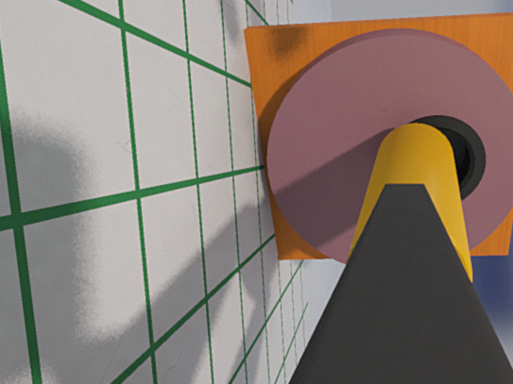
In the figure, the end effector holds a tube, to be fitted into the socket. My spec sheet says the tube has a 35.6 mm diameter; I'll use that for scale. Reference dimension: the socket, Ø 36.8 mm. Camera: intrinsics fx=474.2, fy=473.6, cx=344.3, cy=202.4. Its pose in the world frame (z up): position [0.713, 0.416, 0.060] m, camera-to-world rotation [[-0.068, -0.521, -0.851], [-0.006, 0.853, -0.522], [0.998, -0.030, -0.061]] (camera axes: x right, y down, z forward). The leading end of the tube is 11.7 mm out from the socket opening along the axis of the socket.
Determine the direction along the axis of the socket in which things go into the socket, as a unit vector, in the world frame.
[-0.49, -0.87, 0.00]
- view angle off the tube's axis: 19 deg

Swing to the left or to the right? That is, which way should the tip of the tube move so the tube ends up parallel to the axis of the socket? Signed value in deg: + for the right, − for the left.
-5
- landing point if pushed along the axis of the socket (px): (412, 150)

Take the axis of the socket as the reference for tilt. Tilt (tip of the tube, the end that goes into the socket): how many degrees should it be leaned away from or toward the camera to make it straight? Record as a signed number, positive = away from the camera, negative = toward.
-7°

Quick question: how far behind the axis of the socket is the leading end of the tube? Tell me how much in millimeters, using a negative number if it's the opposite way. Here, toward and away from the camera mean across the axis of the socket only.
-11.1

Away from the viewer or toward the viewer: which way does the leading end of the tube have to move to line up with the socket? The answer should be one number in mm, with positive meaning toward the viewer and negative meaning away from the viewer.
-11.1
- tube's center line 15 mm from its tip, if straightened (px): (417, 173)

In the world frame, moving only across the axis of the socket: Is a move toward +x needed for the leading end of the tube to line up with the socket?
no
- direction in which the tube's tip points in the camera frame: [0.15, -0.41, 0.90]

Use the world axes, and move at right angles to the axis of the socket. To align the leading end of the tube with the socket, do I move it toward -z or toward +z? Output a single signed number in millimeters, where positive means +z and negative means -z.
10.7
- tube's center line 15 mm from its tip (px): (414, 171)

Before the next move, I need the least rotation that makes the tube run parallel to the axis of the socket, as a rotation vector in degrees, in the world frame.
[6, -3, 5]
